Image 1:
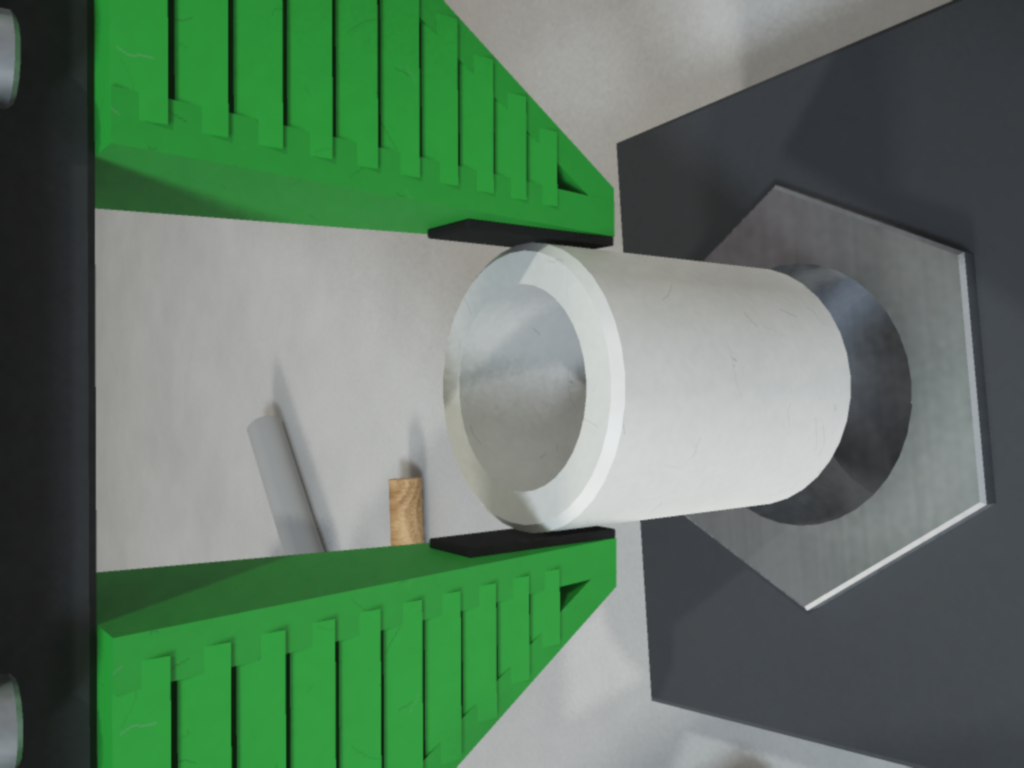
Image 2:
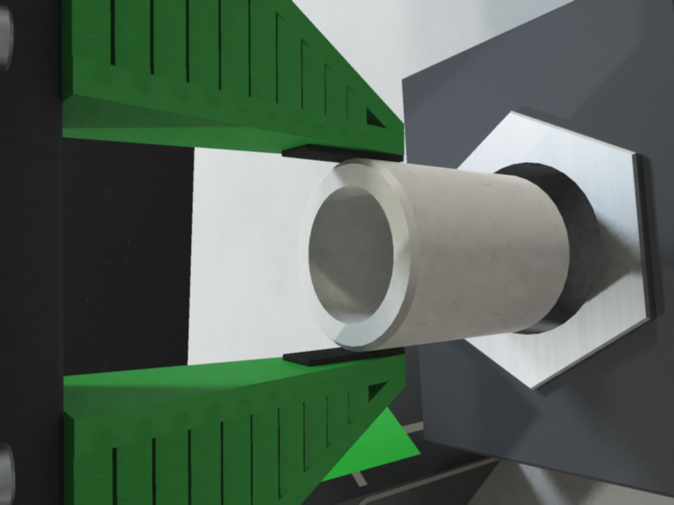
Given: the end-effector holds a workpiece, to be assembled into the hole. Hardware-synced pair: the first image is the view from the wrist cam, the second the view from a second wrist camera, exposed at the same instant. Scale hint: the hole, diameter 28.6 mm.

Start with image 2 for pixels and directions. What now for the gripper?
It's lined up and straight, so slide it straight in.
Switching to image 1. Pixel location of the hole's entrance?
(788, 394)
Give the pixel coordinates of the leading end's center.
(745, 386)
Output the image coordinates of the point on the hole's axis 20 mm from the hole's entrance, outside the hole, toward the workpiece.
(660, 396)
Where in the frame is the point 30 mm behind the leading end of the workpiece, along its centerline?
(521, 387)
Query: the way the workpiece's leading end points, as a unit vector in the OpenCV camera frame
[0.80, 0.00, 0.60]
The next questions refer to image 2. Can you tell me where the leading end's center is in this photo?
(498, 254)
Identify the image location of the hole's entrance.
(519, 248)
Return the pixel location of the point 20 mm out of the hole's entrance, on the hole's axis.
(435, 248)
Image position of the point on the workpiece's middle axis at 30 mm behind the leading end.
(349, 254)
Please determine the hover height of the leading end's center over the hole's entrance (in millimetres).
7 mm
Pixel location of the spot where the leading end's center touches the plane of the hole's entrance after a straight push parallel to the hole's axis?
(523, 253)
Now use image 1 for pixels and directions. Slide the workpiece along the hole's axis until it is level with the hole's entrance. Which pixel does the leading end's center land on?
(783, 386)
